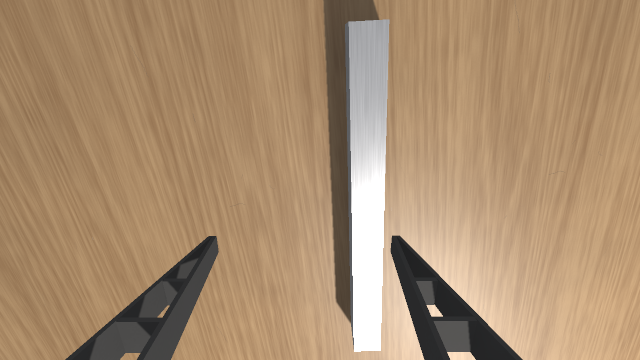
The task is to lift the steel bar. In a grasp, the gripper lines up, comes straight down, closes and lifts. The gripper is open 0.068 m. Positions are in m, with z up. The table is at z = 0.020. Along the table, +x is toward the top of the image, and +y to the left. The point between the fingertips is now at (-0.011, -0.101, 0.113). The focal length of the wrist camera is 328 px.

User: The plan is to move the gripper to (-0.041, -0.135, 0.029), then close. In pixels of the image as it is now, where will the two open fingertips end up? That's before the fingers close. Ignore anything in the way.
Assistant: (310, 210) and (413, 210)

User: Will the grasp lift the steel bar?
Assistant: Yes.
